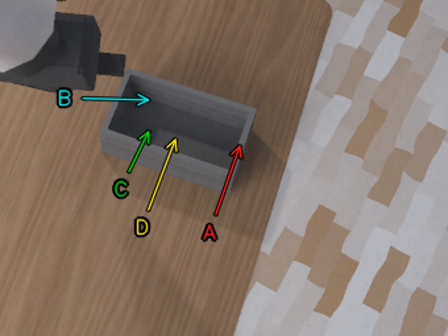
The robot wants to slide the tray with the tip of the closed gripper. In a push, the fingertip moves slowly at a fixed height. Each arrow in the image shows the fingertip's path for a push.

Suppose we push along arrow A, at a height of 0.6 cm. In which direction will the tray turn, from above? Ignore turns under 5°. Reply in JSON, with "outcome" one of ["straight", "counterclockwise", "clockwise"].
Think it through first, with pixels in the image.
The push goes from [215, 214] to [239, 146].
In the image, it goes mostly up.
The center of mass is at [177, 133].
The push's line passes right of the center of mass.
Pushing up, right of the center of mass, turns it counterclockwise.
Answer: {"outcome": "counterclockwise"}
